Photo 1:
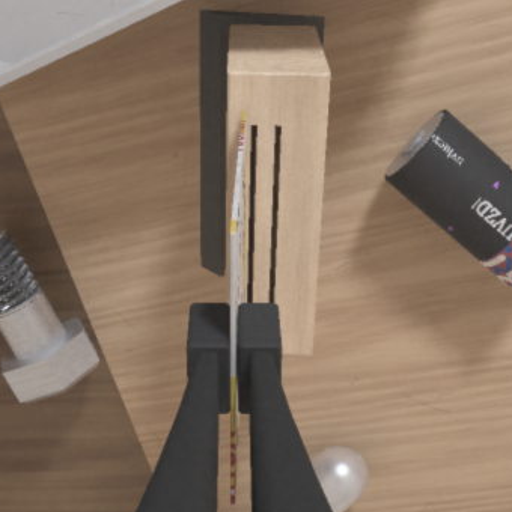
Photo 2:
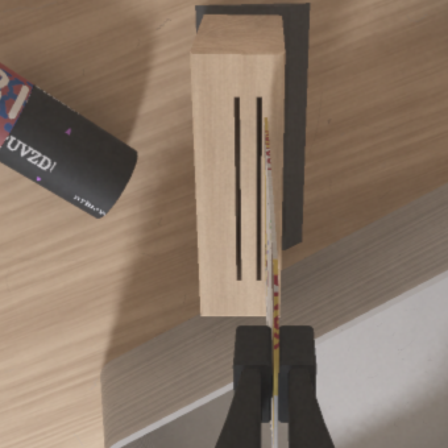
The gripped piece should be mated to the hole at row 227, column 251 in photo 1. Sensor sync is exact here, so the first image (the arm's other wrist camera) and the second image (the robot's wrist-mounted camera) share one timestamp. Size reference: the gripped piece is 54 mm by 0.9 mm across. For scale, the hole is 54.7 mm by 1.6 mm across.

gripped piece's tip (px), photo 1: (243, 215)
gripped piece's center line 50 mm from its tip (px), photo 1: (238, 294)
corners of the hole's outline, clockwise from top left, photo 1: (250, 127), (257, 128), (252, 317), (246, 317)
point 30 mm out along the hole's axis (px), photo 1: (252, 278)
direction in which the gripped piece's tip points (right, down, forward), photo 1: [0.03, -0.45, 0.89]
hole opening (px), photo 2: (258, 194)
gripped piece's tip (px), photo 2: (266, 210)
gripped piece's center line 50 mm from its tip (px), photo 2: (271, 300)
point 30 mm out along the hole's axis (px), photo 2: (257, 237)
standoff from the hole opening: 1.6 mm
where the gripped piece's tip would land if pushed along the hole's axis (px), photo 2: (266, 208)
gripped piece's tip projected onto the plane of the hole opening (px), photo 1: (243, 213)
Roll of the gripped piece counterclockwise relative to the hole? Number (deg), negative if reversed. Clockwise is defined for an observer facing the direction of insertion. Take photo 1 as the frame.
1
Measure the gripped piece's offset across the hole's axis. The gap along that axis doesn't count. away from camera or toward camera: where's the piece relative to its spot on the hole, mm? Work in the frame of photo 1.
toward camera, 4.1 mm
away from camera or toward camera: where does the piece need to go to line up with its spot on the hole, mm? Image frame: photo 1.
away from camera, 4.1 mm
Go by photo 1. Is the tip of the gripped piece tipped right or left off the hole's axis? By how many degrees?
right, 1°
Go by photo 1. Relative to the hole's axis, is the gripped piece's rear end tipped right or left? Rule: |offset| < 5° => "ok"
ok
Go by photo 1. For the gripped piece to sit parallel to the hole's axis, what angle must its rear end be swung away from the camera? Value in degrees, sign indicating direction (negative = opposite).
3
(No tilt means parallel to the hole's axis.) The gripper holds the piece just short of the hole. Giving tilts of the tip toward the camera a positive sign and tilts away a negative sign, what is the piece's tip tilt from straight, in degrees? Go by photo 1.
-3°
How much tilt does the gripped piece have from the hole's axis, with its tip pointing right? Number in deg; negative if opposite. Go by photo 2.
-1
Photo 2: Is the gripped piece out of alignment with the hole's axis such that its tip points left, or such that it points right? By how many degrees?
left, 1°
